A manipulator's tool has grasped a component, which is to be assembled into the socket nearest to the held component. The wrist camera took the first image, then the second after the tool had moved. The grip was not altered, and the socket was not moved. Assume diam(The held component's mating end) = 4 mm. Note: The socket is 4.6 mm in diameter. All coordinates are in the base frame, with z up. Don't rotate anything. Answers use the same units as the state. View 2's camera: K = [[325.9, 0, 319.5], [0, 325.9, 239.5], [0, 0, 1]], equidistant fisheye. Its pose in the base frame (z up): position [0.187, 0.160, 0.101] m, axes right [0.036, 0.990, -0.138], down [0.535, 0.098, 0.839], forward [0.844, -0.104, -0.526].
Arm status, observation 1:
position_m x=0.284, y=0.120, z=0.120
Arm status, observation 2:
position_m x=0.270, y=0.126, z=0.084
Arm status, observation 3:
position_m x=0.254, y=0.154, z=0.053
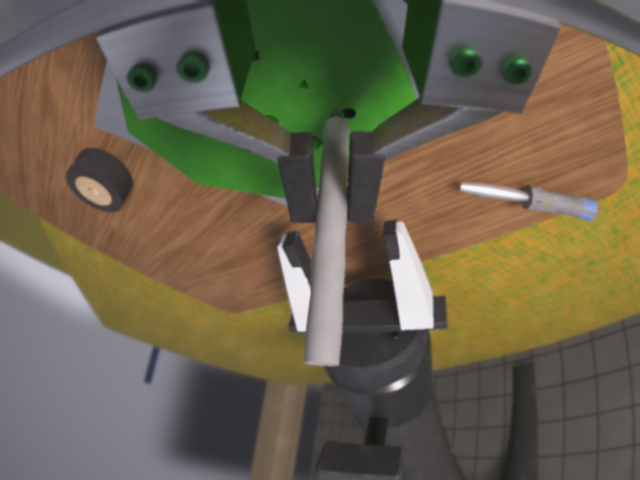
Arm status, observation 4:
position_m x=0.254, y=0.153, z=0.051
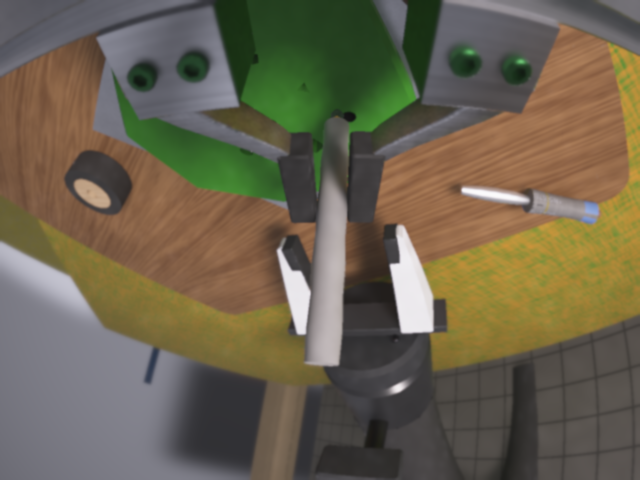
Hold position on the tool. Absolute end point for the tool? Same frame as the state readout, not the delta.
x=0.254, y=0.153, z=0.051
